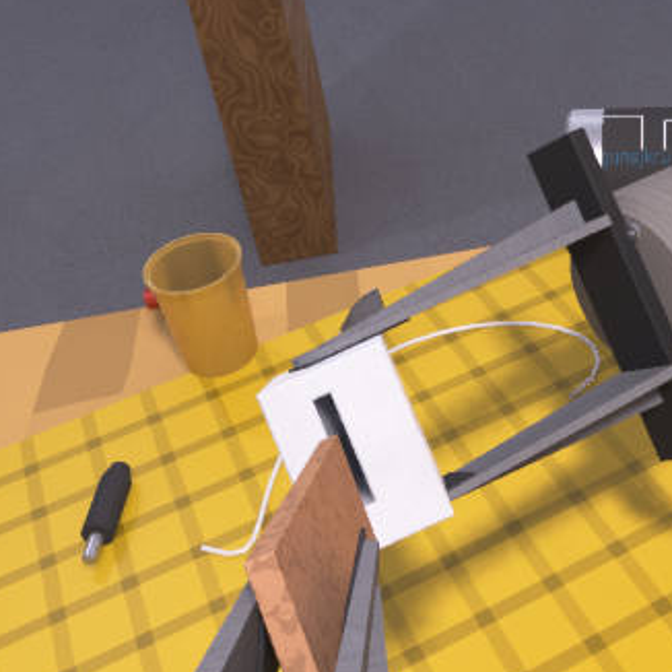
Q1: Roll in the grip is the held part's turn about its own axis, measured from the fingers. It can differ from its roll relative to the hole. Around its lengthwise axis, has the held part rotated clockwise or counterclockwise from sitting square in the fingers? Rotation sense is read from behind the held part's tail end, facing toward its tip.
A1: counterclockwise

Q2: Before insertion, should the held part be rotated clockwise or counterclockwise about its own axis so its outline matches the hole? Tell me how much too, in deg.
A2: counterclockwise, 2°

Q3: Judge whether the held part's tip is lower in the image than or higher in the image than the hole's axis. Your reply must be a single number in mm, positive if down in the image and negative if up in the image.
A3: 7.2

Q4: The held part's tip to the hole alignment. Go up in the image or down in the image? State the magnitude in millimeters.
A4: up, 7.2 mm

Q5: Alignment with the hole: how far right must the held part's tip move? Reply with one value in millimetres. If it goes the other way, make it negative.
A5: -1.7

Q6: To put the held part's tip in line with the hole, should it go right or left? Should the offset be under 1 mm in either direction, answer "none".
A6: left

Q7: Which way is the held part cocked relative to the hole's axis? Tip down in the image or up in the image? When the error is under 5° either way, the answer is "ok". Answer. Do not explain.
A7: ok

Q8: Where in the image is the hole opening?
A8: (343, 451)

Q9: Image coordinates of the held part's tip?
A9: (350, 494)

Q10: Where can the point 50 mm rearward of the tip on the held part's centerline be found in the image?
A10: (329, 557)

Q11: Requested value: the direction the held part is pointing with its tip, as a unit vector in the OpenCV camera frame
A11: [-0.02, 0.10, 0.99]

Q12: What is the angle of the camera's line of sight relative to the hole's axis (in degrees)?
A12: 10°

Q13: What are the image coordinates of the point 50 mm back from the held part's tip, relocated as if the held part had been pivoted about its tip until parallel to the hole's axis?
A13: (342, 560)

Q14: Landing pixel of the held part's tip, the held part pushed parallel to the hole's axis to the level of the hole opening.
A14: (351, 485)
